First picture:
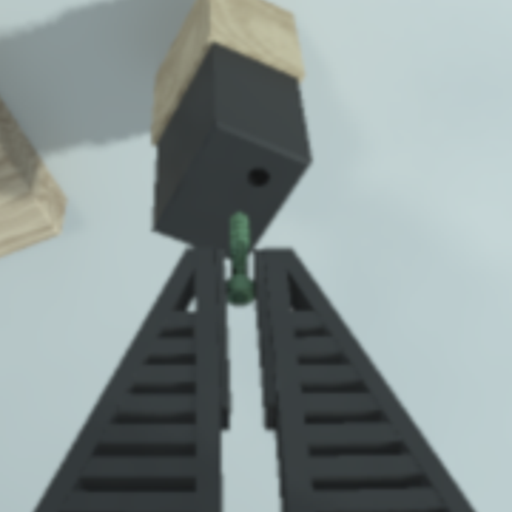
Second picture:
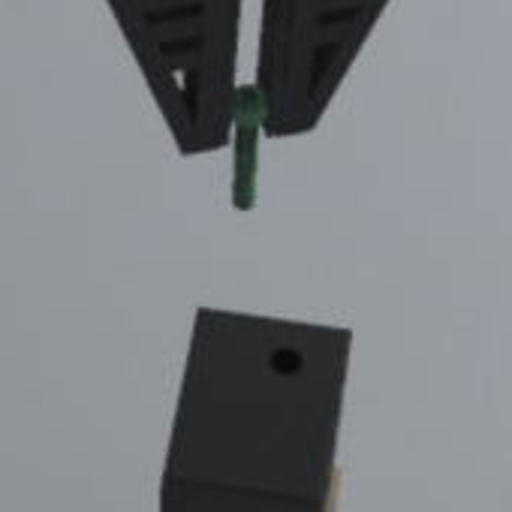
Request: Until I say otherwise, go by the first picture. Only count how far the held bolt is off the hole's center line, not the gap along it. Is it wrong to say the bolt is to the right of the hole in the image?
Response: Yes
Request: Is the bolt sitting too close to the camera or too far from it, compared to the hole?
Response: Too close
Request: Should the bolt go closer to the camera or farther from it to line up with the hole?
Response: Farther
